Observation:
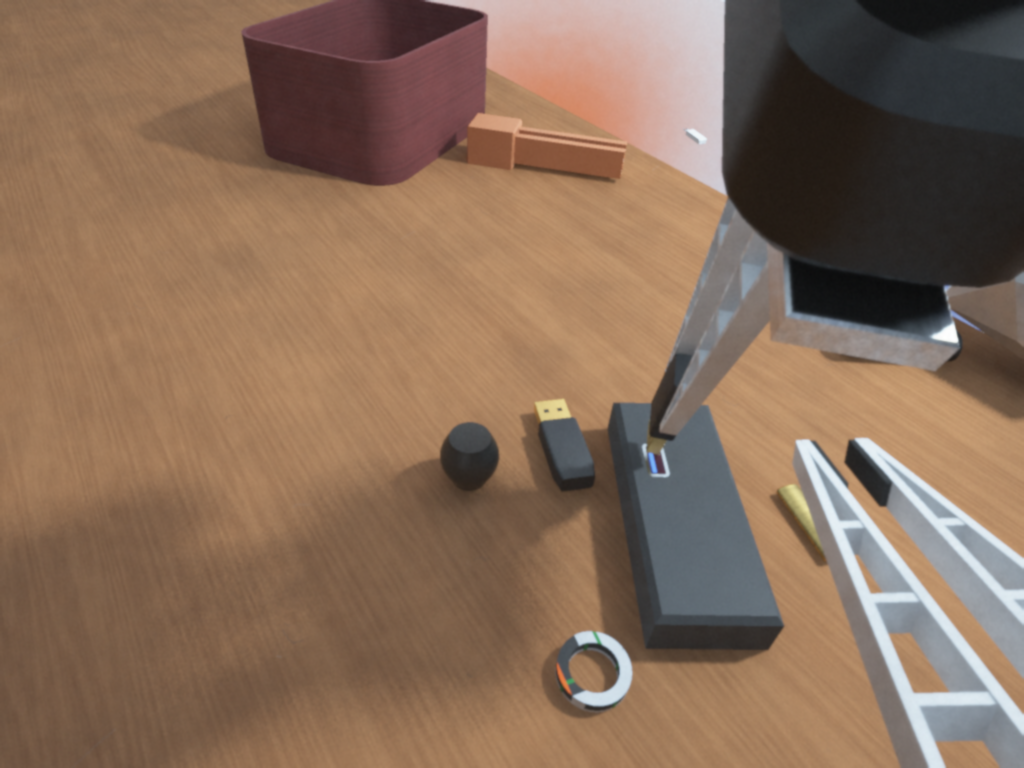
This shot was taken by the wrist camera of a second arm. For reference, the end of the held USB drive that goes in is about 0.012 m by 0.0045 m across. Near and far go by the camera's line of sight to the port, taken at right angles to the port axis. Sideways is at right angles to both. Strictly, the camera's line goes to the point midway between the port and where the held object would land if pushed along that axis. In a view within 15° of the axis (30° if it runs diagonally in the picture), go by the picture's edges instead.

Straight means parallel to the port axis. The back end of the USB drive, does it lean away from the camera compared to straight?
No

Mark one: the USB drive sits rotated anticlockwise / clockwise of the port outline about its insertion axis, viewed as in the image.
clockwise

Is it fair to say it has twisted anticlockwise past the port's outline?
No

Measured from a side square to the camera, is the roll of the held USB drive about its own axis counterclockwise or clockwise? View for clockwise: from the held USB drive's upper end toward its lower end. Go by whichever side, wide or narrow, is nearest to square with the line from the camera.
counterclockwise

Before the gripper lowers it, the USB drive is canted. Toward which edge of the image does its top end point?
Right

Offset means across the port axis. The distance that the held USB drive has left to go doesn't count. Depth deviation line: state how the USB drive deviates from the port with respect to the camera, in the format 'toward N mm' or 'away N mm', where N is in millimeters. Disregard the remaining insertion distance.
away 3 mm

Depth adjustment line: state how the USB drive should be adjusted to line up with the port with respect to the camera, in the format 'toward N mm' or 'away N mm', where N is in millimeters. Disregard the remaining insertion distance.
toward 3 mm

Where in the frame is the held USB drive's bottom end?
[653, 438]

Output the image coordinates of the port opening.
[655, 460]

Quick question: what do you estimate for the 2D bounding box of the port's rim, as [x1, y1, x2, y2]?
[645, 446, 666, 474]

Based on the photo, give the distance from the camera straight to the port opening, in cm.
23.0 cm

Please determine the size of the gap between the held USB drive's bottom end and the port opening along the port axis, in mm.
7 mm

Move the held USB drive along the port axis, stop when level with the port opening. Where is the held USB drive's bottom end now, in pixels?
[649, 451]

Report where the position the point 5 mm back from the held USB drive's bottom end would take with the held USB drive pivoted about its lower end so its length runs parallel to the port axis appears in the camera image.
[656, 427]

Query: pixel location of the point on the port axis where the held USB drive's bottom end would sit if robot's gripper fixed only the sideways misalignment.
[659, 446]

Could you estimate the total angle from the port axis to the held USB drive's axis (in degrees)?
15 deg

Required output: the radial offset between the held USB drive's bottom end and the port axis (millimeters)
4 mm
